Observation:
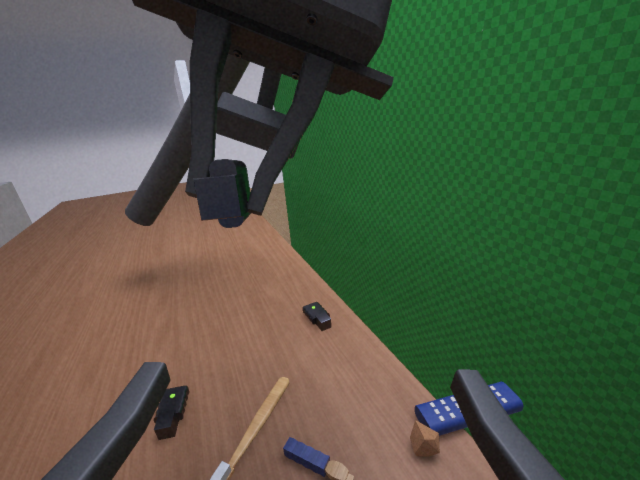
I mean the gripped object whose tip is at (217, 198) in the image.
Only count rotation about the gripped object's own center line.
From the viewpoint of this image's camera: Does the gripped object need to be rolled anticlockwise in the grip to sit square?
No
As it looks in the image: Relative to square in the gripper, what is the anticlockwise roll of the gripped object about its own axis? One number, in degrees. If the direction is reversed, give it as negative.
22.6
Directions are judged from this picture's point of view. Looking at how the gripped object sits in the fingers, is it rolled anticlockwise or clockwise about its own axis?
Anticlockwise
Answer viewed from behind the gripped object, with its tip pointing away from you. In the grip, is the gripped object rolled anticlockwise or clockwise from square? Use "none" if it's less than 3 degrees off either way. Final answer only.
Clockwise
